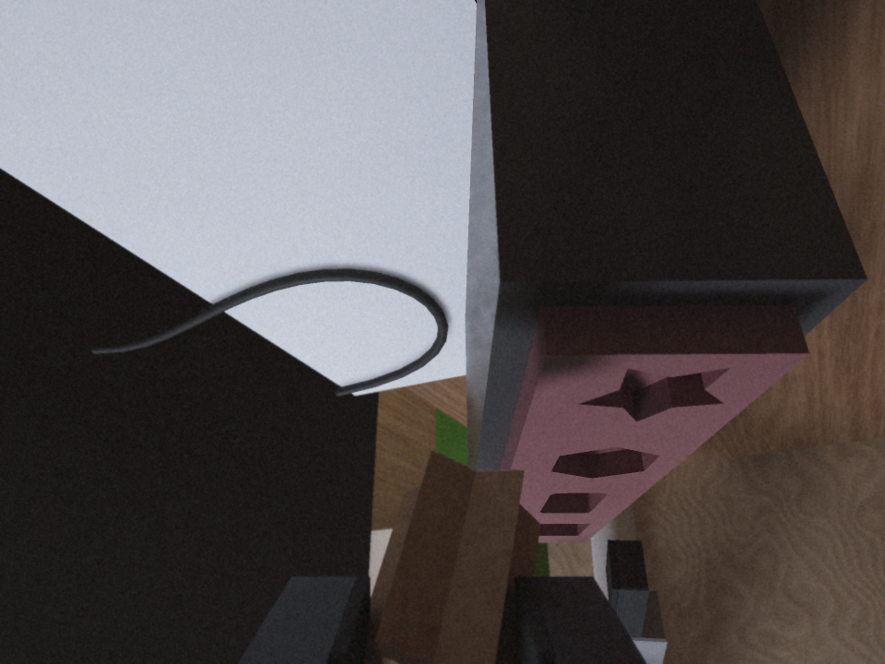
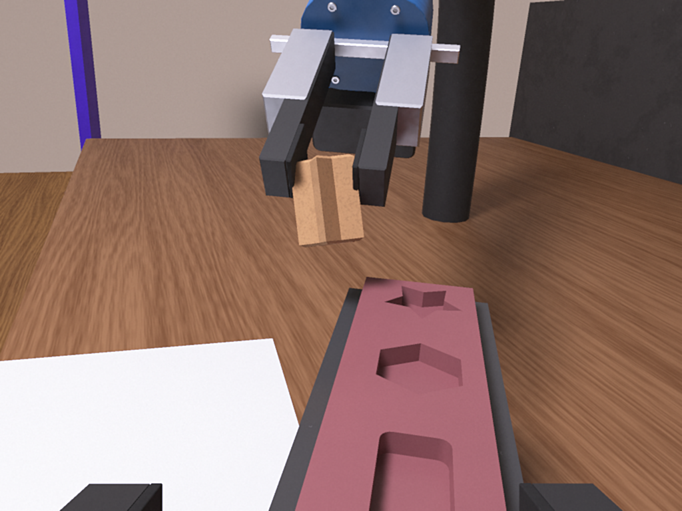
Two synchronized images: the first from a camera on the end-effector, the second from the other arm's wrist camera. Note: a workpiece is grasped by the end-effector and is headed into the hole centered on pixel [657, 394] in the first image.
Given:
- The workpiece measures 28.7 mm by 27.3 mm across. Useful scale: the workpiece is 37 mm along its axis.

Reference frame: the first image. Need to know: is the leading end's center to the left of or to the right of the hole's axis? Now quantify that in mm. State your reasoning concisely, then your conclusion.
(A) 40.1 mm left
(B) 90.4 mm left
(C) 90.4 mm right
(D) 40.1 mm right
Leading end at (474, 490), hole at (657, 394)
Gap along the axis ≈ 21.5 mm
Pushed straight in, it lands at (471, 392)
Its miss has a component of 185.1 px to the left
Scale that way ≈ 4.62 px/mm
Offset = 185.1 / 4.62 = 40.1 mm
=> A
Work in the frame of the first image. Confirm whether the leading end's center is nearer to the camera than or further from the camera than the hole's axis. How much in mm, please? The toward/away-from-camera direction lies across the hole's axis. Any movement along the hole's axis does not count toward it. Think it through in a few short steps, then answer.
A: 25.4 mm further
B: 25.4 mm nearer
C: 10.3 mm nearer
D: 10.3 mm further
The first image: leading end at (474, 490), hole at (657, 394)
The second image: leading end at (333, 244), hole at (423, 301)
Let g be the gap along the axis, d the offset away from the first image's camera, and s the offset to the right in the first image
s ≈ -40.0 mm
In the first image it looks 14.2 mm out along the axis: 0.93 g + 0.35 d + 0.05 s = 14.2
In the second image it looks 20.0 mm out along the axis: 0.91 g - 0.41 d + 0.09 s = 20.0
Solving: g = 21.3 mm, d = -10.3 mm
=> C
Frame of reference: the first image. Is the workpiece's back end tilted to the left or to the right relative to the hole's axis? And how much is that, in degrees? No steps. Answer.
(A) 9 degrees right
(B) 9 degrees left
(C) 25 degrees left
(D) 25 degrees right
B
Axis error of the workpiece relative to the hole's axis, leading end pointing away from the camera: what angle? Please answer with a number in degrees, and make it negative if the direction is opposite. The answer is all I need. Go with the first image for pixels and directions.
21
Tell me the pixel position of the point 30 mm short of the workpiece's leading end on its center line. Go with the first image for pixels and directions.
(440, 643)
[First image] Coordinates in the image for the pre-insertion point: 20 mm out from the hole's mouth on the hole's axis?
(674, 485)
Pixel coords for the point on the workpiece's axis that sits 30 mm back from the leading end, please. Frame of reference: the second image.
(325, 176)
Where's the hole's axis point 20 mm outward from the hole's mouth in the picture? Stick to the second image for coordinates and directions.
(427, 258)
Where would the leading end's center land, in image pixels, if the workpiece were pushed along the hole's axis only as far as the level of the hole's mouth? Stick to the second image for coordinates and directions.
(331, 288)
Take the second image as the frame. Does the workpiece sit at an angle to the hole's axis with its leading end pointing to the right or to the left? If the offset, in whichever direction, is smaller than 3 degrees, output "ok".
right
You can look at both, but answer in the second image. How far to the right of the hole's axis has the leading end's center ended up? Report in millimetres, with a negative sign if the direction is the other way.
-41.1
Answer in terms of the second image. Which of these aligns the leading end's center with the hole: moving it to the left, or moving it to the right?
right
